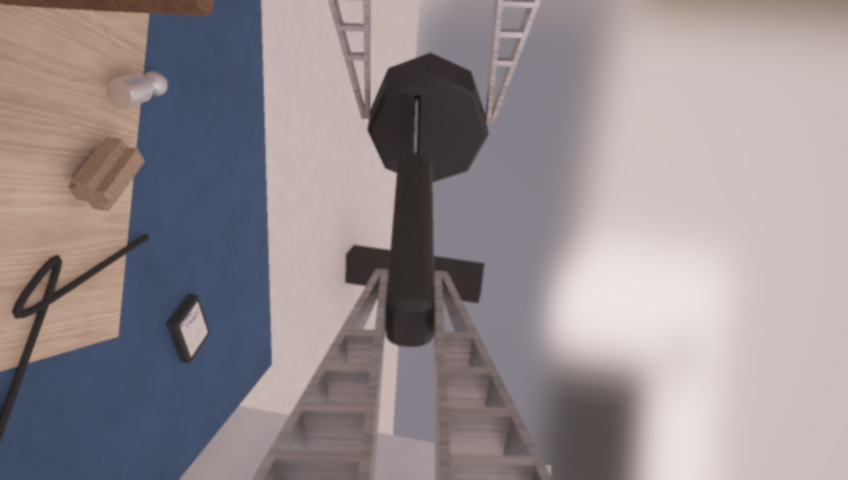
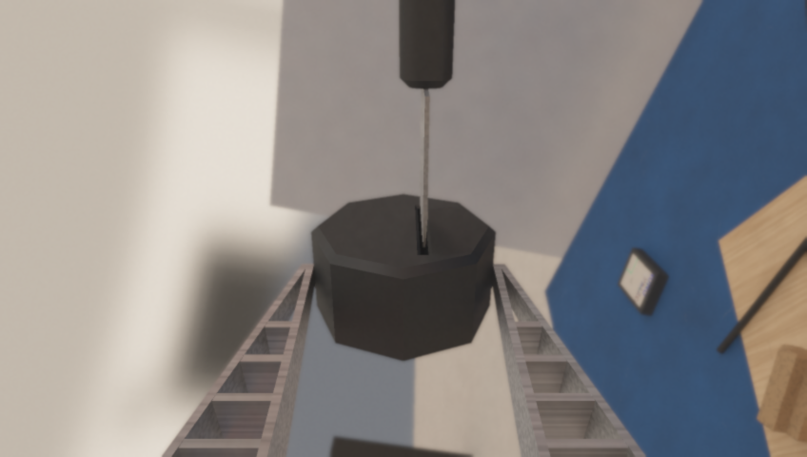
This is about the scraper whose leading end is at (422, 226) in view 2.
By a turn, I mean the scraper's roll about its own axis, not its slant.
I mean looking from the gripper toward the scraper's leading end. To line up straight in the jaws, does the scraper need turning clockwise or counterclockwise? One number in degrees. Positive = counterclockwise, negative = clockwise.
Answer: 0
